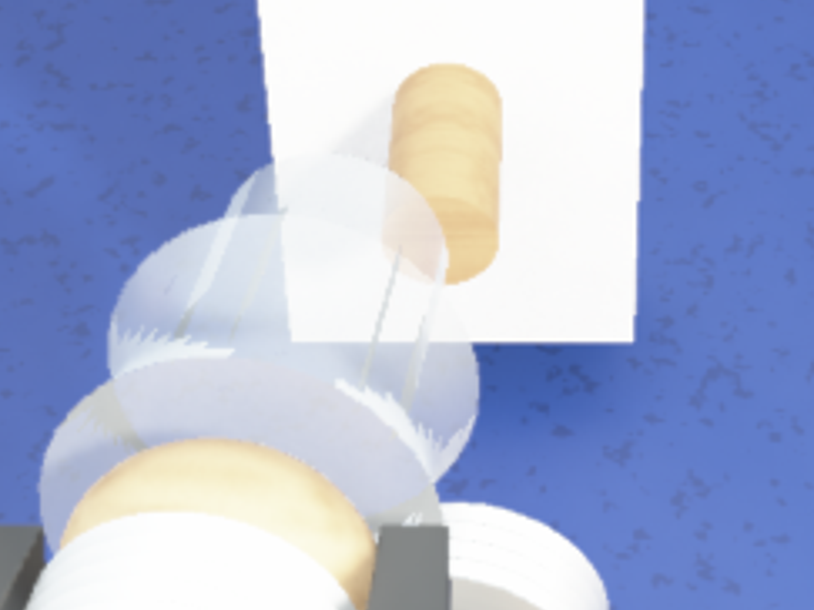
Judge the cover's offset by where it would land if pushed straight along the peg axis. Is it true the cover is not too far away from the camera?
Yes
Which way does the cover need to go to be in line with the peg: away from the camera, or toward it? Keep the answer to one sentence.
It needs to go away from the camera.
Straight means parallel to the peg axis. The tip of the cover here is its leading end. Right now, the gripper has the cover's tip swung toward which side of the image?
Right
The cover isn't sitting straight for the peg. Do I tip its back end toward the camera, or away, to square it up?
Away
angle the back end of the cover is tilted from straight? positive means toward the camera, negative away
+7.8°
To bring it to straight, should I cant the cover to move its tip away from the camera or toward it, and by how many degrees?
Tip toward the camera, 7.8°
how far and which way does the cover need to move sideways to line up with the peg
11 mm right
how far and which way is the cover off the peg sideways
11 mm left
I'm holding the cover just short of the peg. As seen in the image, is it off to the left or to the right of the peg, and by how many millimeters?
To the left, 11 mm
